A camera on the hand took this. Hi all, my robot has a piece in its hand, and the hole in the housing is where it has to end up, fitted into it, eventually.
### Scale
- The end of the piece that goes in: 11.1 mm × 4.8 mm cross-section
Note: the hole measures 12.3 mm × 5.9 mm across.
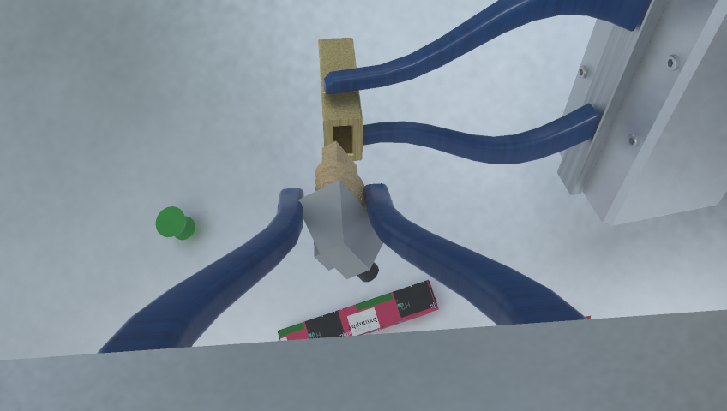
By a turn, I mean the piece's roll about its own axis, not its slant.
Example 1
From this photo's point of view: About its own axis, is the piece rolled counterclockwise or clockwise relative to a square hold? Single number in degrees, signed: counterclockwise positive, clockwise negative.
31
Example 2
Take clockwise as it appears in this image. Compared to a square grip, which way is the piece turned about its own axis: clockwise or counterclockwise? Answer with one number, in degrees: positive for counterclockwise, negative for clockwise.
31
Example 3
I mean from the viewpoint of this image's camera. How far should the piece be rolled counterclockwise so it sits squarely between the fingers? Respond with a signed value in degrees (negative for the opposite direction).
-31
